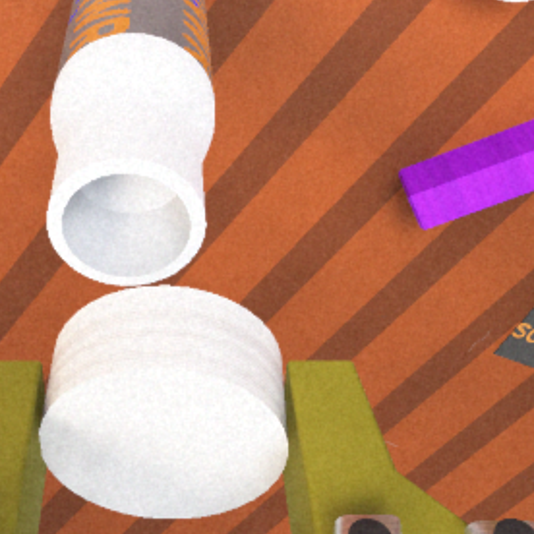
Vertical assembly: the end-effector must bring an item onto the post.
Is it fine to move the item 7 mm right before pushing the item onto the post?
No. That move goes the wrong way. Swing the item's rear end 2.7 degrees right and 4.8 degrees to the near side, pivoting on its leading end. Move the item 7 mm left. Then slide it straight on.

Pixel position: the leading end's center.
(167, 364)

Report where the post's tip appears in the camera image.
(126, 227)

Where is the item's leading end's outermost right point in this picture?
(281, 371)

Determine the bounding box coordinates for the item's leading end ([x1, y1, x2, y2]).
[54, 284, 280, 433]

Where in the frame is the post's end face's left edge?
(49, 225)

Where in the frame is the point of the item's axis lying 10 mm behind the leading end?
(164, 425)

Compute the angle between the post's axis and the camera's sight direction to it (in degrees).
37.7

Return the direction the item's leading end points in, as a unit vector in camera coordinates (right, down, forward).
[0.05, -0.58, 0.81]

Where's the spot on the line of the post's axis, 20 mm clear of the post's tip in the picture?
(121, 308)

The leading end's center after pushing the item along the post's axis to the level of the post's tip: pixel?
(167, 230)
